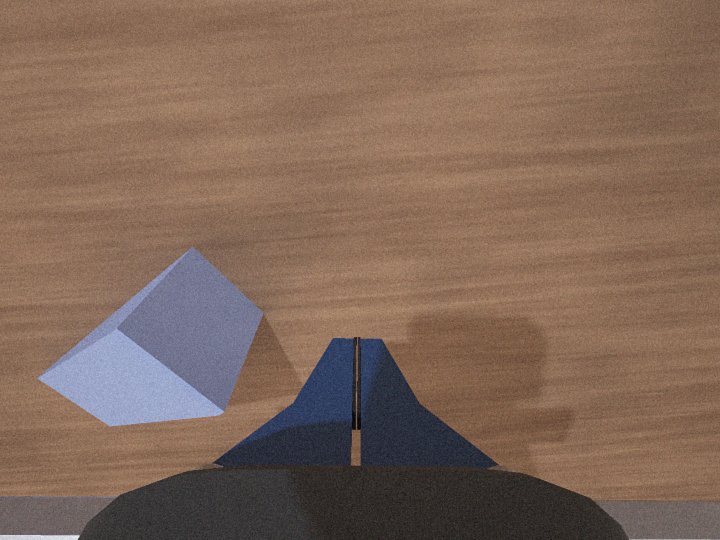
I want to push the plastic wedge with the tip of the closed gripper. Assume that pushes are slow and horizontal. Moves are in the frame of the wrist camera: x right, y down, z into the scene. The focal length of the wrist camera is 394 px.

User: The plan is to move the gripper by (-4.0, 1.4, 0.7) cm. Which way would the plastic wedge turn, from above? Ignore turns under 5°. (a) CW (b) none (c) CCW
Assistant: b

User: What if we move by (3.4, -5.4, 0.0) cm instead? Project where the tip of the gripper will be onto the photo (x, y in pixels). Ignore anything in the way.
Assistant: (492, 128)

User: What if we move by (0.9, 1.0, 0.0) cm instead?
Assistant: (393, 384)

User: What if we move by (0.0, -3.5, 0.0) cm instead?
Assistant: (357, 204)

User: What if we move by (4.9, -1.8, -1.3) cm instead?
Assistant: (582, 274)

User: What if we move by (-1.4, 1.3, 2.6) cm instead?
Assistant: (313, 370)
